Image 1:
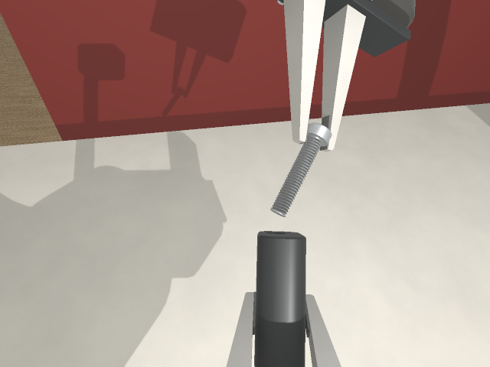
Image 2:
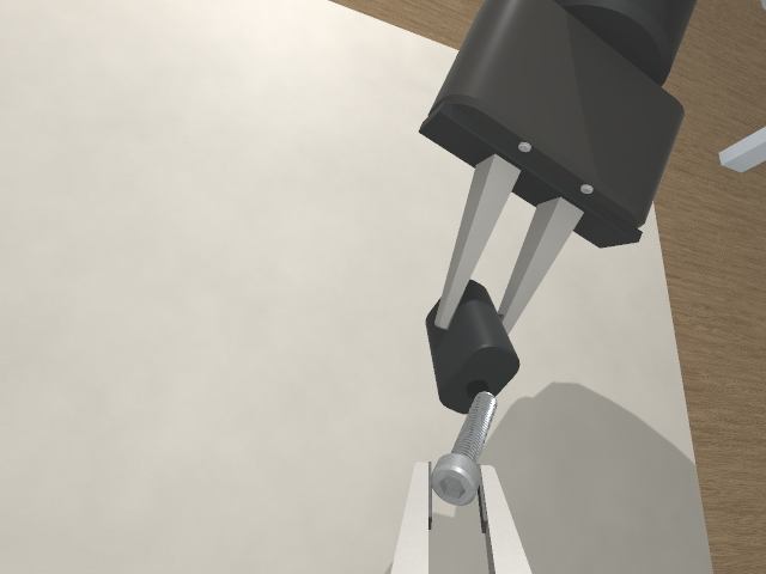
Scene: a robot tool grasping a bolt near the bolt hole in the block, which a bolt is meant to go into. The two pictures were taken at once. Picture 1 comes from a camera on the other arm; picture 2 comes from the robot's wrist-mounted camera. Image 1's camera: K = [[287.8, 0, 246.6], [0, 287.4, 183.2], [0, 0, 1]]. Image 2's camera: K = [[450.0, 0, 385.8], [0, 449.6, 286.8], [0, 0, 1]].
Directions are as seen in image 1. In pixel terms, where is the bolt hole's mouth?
(275, 233)
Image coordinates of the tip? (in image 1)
(277, 213)
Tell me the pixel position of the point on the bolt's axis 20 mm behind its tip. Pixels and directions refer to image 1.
(296, 175)
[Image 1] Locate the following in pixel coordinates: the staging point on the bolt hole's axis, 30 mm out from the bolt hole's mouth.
(277, 168)
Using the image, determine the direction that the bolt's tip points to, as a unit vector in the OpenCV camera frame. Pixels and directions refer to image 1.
[-0.46, 0.88, -0.13]
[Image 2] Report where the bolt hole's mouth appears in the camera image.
(477, 389)
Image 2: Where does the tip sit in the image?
(486, 401)
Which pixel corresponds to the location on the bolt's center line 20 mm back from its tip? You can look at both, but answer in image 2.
(473, 433)
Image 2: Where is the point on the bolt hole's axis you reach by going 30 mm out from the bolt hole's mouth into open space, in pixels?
(496, 454)
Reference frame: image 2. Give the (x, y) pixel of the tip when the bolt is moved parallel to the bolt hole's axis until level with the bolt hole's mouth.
(480, 384)
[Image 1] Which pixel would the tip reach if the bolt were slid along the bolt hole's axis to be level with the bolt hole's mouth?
(277, 233)
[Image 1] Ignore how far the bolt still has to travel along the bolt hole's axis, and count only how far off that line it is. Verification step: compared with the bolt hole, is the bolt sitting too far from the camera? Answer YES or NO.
NO
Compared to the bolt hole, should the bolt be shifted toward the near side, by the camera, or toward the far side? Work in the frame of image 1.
Toward the far side, 2.6 mm.
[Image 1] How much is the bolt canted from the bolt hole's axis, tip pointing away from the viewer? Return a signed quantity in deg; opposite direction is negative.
-6
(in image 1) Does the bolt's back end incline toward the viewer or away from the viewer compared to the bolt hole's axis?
Away
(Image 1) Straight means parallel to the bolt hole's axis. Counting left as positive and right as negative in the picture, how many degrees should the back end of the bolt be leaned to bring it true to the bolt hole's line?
26°
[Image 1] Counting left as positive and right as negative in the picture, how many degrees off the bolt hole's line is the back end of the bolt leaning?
-26°
